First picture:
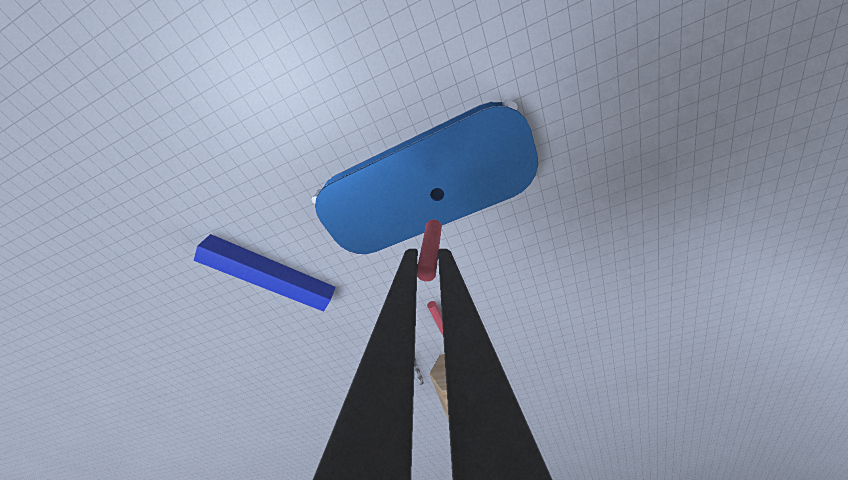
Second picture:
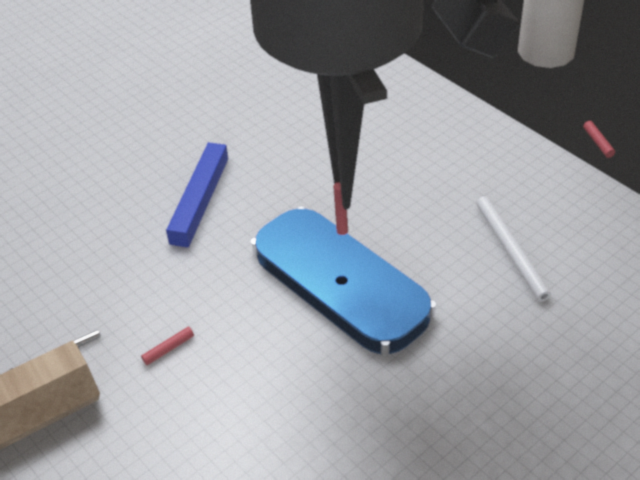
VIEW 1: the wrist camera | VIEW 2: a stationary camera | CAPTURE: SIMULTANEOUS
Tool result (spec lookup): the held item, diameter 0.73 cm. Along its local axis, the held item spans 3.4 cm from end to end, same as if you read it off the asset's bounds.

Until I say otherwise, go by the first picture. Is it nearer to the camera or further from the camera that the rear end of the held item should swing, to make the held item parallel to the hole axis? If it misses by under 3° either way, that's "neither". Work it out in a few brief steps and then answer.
Leading end at [433, 226]
30 mm back along its center line: [427, 267]
If it were straight, that would be at [436, 267]
The difference has a component of 0.9 px nearer to the camera
At about 2.12 px/mm, that's 0.9 / 2.12 = 0.4 mm
Its rear end leans asin(0.4 / 30) = 1° that way, so its leading end points further from the camera
So: neither
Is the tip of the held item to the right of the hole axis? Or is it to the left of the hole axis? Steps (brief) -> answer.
Leading end at [433, 226], hole at [437, 194]
Gap along the axis ≈ 40.1 mm
Pushed straight in, it lands at [431, 190]
Its miss has a component of 5.1 px to the left
Scale that way ≈ 1.76 px/mm
Offset = 5.1 / 1.76 = 2.9 mm
So: Left
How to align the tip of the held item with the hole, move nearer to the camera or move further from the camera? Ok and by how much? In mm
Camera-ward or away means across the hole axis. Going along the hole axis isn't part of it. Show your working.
The first picture: leading end at [433, 226], hole at [437, 194]
The second picture: leading end at [342, 231], hole at [341, 280]
Let g be the gap along the axis, d the offset away from the first picture's camera, and s the offset to the right in the first picture
s ≈ -2.9 mm
In the first picture it looks 14.1 mm out along the axis: 0.42 g + 0.91 d + 0.02 s = 14.1
In the second picture it looks 29.3 mm out along the axis: 0.66 g - 0.29 d - 0.69 s = 29.3
Solving: g = 40.1 mm, d = -2.9 mm
So: Further, 2.9 mm
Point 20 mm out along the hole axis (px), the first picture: [438, 210]
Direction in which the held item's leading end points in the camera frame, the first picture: [0.11, -0.54, 0.84]
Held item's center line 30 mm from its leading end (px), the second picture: [339, 191]
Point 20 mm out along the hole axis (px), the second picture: [340, 258]
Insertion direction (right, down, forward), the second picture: [0.03, 0.69, 0.73]
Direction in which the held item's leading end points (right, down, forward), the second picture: [0.06, 0.76, 0.65]
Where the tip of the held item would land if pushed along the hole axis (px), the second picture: [343, 275]
